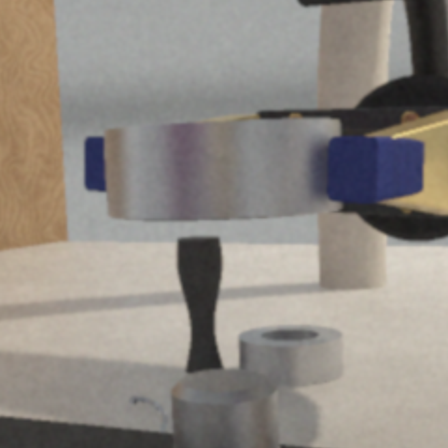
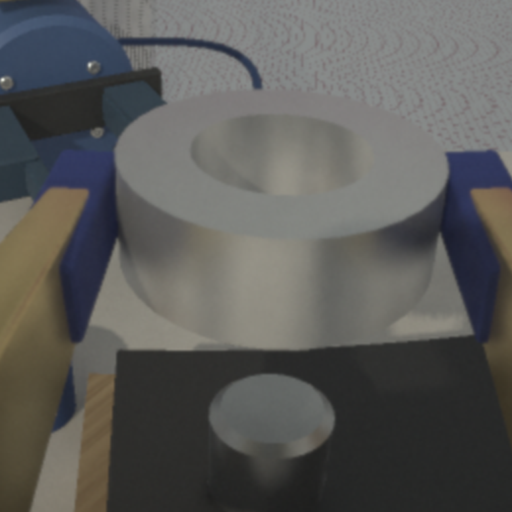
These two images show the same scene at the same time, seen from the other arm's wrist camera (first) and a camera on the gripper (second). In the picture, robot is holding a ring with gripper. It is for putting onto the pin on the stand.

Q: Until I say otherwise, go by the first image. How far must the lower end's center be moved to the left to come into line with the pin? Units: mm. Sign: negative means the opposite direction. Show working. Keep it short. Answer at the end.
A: Lower end at [223, 211], pin at [223, 379]
Gap along the axis ≈ 36.1 mm
Pushed straight on, it lands at [231, 379]
Its miss has a component of 8.0 px to the right
Scale that way ≈ 4.66 px/mm
Offset = 8.0 / 4.66 = 1.7 mm
Answer: 1.7

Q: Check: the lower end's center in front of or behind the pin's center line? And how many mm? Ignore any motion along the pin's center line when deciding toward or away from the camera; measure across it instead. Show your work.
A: The first image: lower end at [223, 211], pin at [223, 379]
The second image: lower end at [276, 251], pin at [272, 407]
Let g be the gap along the axis, d the offset away from the first image's camera, and s the offset to the right in the first image
s ≈ 1.7 mm
In the first image it looks 35.0 mm out along the axis: 0.97 g + 0.25 d = 35.0
In the second image it looks 24.9 mm out along the axis: 0.71 g - 0.6 d - 0.37 s = 24.9
Solving: g = 36.1 mm, d = 0.1 mm
Answer: 0.1 mm behind

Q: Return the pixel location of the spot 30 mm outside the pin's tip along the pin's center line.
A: [216, 241]

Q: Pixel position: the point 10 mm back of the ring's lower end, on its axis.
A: [222, 164]

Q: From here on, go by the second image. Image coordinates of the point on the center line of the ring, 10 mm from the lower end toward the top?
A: [279, 197]

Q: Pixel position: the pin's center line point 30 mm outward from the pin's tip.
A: [282, 278]

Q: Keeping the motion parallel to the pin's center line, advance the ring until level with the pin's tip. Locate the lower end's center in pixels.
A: [265, 410]
